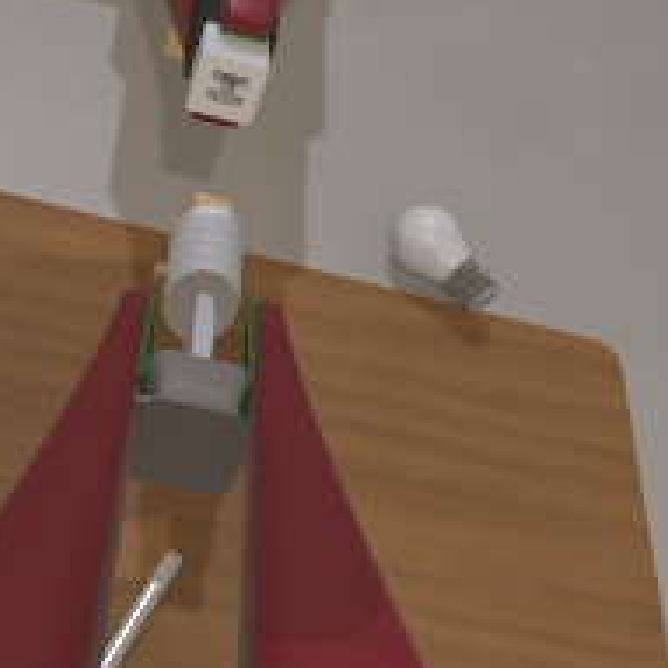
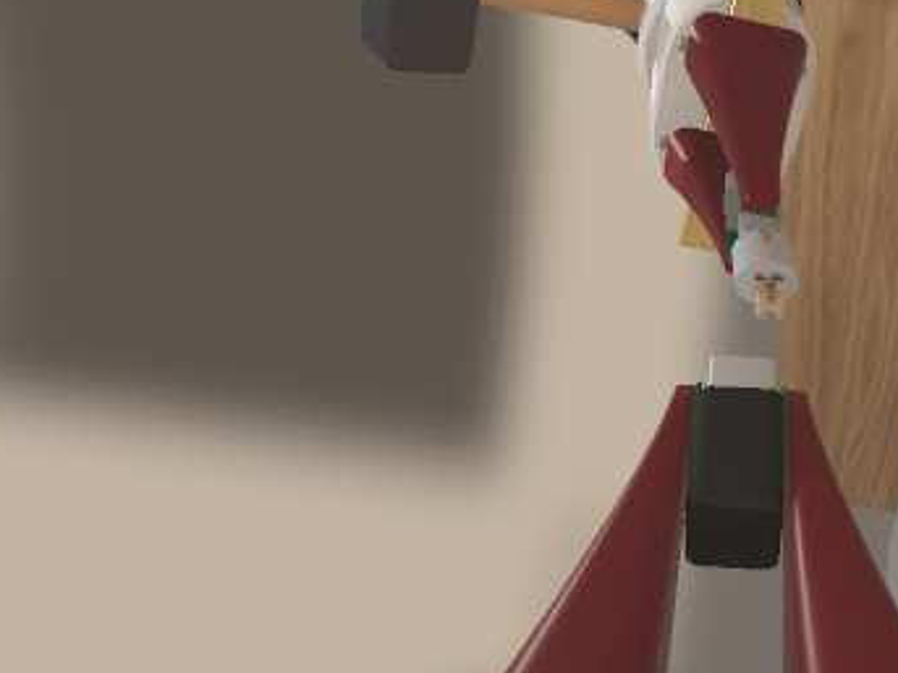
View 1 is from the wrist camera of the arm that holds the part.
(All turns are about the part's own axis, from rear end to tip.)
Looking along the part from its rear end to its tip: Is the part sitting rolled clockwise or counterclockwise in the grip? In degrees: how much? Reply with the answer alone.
11° clockwise
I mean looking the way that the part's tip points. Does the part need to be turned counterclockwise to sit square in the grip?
Yes
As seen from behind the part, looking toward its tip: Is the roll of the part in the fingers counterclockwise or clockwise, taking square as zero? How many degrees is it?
11° clockwise
